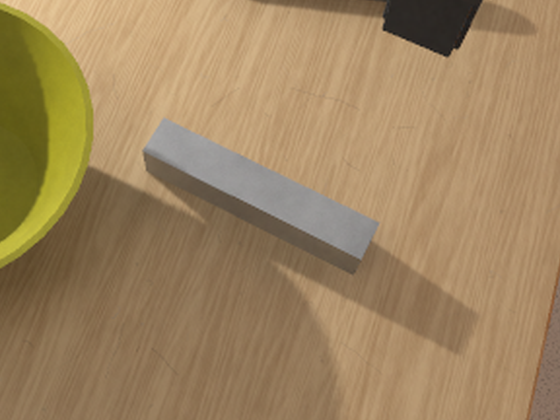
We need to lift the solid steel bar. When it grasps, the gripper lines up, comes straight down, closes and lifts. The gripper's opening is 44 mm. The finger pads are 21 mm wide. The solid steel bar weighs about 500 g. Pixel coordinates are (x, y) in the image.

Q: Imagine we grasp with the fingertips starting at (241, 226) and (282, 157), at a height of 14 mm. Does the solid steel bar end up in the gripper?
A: Yes.
